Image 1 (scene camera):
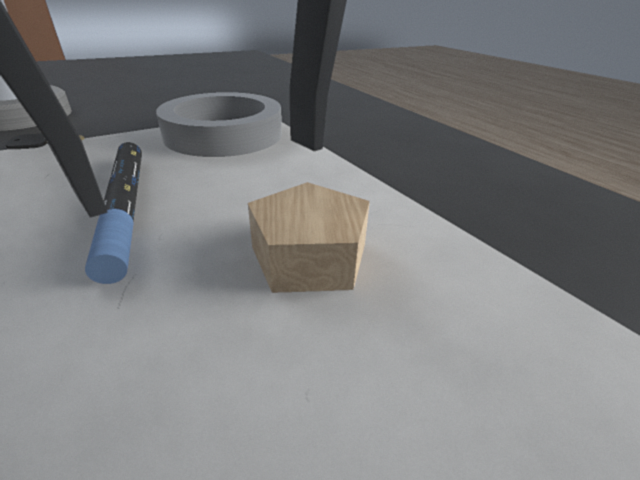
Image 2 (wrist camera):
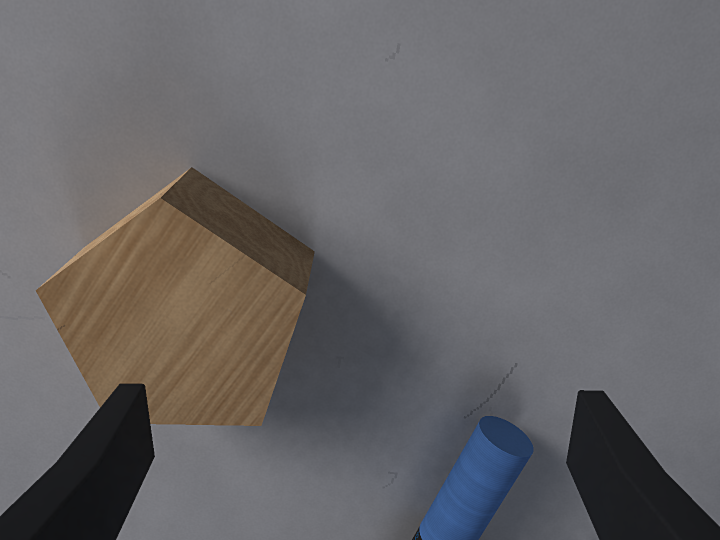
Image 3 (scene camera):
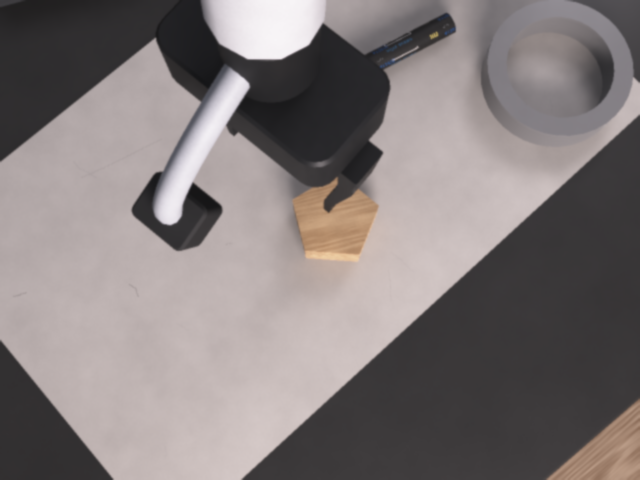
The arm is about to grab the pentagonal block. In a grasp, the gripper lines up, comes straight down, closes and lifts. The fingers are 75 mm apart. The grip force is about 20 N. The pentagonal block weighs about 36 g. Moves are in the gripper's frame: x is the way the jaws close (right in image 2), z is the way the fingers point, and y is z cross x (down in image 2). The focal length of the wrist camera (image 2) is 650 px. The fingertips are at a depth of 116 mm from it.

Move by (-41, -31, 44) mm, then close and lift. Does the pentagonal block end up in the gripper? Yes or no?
No
